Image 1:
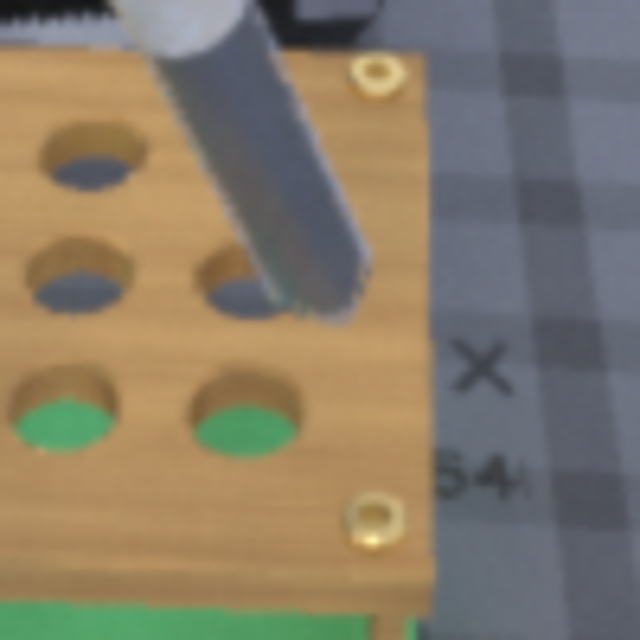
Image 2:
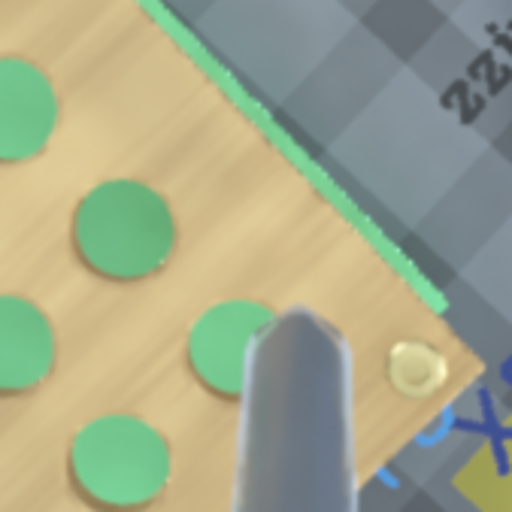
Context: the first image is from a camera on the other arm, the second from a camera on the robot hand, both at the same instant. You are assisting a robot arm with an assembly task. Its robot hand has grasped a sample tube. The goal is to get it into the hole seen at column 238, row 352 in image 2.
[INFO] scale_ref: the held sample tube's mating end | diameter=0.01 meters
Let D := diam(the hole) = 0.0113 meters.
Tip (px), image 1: (340, 315)
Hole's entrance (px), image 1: (245, 409)
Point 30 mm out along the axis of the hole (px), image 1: (243, 191)
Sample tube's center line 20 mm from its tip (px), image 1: (287, 209)
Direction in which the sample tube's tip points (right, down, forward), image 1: [0.33, 0.51, 0.80]
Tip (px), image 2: (299, 314)
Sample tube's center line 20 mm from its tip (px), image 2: (296, 424)
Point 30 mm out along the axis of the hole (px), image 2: (226, 411)
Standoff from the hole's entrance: 13.9 mm
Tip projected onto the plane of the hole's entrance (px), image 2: (298, 294)
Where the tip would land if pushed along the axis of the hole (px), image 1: (338, 412)
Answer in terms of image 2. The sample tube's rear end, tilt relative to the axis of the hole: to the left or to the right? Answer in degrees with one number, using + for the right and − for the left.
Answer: -1
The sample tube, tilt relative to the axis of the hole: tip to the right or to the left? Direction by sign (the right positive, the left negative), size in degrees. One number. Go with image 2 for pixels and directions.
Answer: 1
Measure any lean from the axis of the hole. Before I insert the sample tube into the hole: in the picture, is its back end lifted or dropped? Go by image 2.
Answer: Dropped
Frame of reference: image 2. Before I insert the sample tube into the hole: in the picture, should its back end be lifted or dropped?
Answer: Lifted
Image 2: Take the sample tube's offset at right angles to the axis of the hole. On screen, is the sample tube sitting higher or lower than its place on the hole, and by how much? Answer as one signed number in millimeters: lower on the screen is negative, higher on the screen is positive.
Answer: +6.3 mm
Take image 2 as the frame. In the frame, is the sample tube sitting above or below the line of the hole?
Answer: Above
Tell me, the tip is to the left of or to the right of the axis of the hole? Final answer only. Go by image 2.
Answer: Right
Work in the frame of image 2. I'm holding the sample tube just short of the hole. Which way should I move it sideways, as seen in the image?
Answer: Left.
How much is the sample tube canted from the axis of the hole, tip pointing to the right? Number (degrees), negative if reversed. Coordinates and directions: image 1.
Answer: 15
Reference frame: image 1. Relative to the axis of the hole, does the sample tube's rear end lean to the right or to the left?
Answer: Left
